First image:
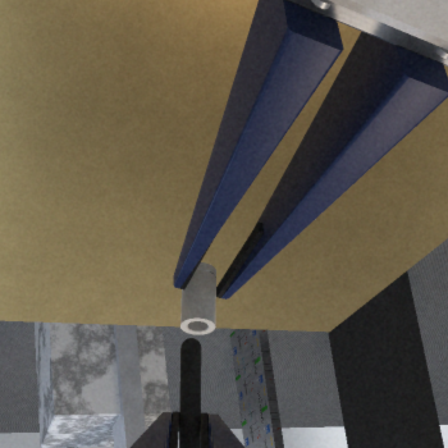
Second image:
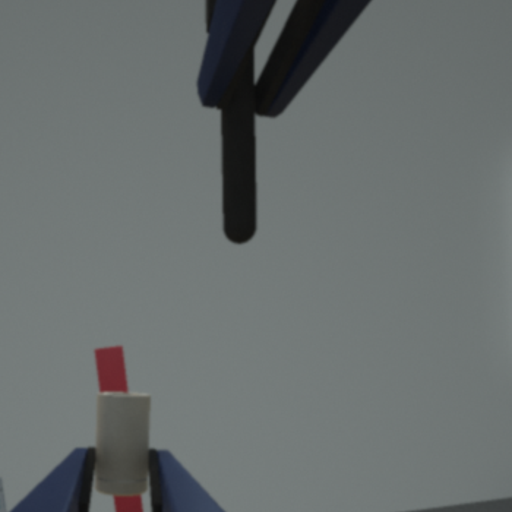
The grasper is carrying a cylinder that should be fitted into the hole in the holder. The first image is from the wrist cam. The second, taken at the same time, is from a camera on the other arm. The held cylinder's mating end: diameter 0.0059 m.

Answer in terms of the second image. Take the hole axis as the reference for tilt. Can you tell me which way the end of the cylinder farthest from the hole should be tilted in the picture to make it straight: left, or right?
Right

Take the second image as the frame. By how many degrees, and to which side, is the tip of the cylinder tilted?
4° to the right

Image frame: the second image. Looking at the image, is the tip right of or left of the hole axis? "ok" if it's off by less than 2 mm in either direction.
right

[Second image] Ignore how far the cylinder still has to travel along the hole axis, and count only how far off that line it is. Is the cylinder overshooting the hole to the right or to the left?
right

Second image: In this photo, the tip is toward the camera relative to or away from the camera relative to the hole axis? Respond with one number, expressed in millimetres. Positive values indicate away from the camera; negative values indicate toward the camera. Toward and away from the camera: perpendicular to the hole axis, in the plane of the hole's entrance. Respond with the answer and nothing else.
-43.7

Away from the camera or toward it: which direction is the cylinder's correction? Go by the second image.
Away from the camera.

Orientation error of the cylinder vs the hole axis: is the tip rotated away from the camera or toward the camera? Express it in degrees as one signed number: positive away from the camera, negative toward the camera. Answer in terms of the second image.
-6
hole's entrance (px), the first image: (197, 326)
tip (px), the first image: (191, 338)
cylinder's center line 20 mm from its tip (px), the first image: (190, 406)
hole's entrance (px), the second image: (123, 394)
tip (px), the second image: (240, 243)
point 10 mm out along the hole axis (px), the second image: (125, 352)
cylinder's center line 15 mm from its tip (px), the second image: (238, 156)
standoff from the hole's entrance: 29.9 mm
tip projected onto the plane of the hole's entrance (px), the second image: (231, 412)
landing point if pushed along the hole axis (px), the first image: (194, 249)
